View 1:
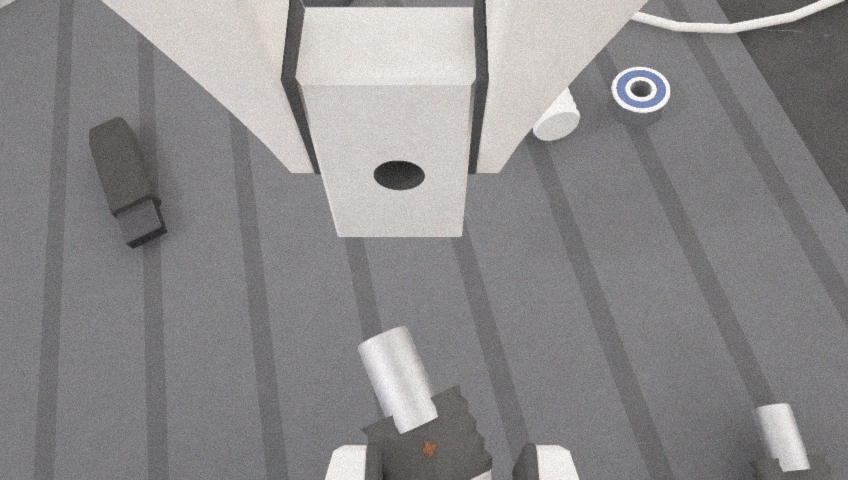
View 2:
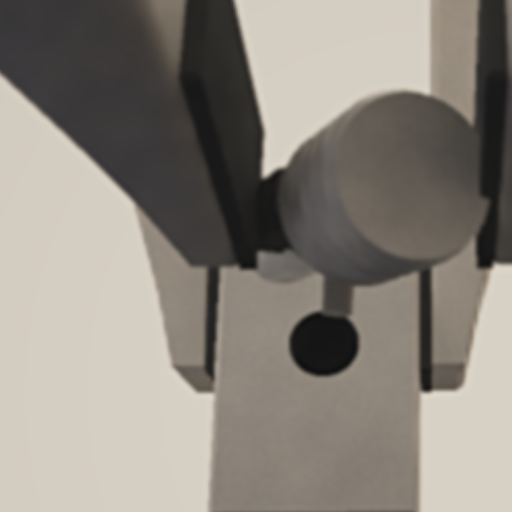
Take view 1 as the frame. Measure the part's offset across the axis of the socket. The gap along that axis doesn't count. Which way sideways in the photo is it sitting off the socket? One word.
left
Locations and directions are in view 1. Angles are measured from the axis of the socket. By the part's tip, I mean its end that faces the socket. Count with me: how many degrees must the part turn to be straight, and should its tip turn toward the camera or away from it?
14 degrees, away from the camera.
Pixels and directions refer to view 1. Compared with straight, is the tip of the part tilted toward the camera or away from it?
The tip is tilted 14° toward the camera.
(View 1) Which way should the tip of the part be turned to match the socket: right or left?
Right
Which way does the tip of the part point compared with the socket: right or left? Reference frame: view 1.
Left
